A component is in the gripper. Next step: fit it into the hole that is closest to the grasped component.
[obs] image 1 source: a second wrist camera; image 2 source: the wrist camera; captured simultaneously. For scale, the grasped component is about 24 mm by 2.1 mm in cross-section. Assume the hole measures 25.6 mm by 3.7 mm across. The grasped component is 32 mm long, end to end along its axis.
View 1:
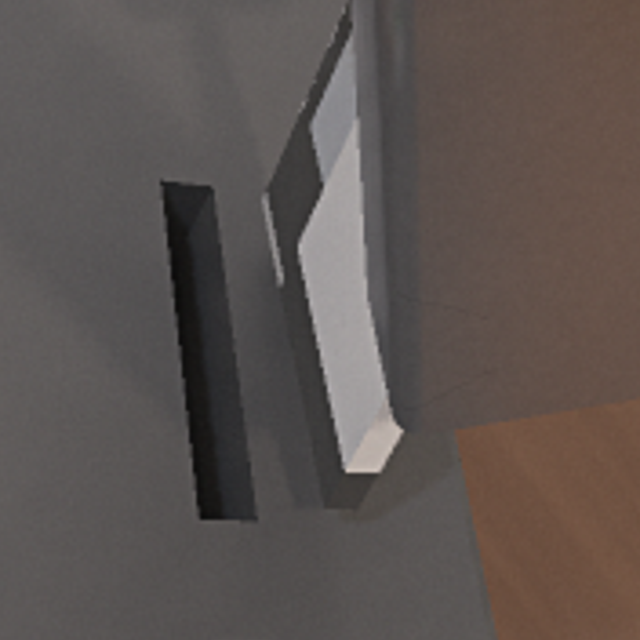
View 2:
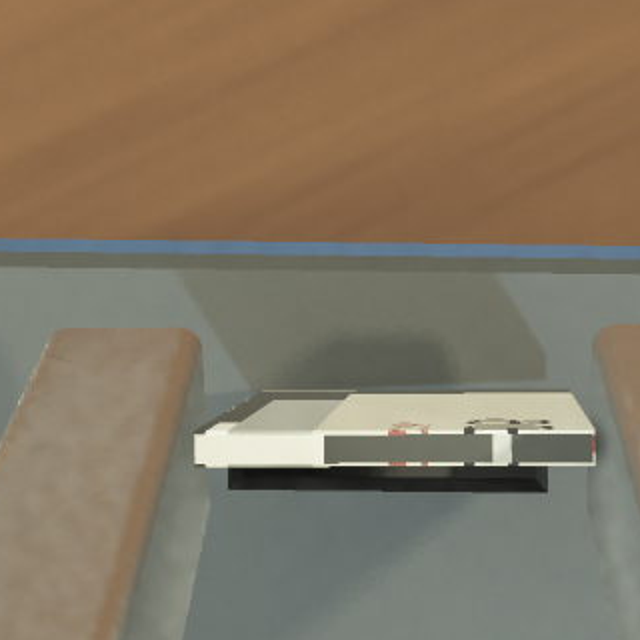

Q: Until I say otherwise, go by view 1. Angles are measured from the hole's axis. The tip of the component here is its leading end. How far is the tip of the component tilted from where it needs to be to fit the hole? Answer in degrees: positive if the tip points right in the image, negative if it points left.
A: +3°
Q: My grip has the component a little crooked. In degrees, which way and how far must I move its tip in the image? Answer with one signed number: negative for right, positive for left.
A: 3°
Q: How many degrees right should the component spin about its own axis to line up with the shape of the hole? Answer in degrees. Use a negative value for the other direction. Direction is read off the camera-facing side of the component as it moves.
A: -1
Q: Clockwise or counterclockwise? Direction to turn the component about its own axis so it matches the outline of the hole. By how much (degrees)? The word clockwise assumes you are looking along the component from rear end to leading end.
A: 1° clockwise
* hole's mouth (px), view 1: [206, 341]
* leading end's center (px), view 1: [306, 348]
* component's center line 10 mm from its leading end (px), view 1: [356, 246]
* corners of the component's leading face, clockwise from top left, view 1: [261, 202], [291, 204], [356, 511], [323, 511]
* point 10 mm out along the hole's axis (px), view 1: [257, 247]
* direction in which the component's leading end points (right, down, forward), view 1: [-0.35, 0.66, 0.67]
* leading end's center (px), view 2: [415, 402]
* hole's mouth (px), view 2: [388, 468]
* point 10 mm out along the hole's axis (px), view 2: [387, 479]
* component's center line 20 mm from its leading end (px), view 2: [402, 428]
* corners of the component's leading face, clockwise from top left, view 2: [262, 390], [568, 388], [568, 415], [262, 417]
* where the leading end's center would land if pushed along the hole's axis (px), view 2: [414, 401]
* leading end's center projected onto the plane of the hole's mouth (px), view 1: [290, 375]
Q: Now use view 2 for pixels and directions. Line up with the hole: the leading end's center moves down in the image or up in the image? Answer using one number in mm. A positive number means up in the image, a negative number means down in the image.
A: -5.3
